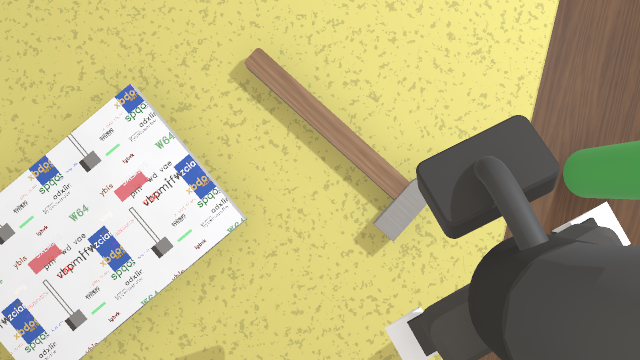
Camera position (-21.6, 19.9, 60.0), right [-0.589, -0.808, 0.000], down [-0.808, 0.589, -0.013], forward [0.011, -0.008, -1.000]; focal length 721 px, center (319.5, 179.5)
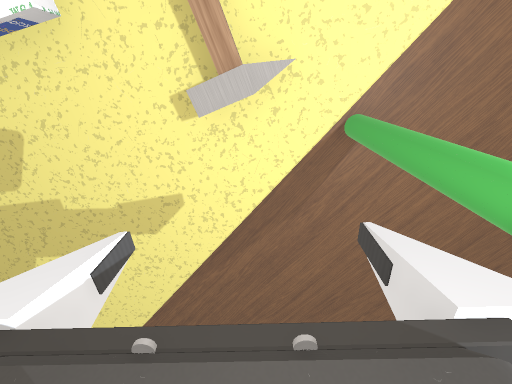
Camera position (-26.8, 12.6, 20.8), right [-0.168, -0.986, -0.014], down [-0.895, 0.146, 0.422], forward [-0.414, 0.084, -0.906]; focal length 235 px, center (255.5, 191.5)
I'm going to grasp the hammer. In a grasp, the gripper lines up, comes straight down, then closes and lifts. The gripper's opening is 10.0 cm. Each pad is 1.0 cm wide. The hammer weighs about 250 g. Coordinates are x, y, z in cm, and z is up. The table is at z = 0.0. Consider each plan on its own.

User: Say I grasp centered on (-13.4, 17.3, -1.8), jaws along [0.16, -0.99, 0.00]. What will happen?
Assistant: A finger hits the table on the way in.

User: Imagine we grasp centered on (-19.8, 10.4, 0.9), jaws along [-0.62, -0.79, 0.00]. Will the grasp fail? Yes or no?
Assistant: Yes
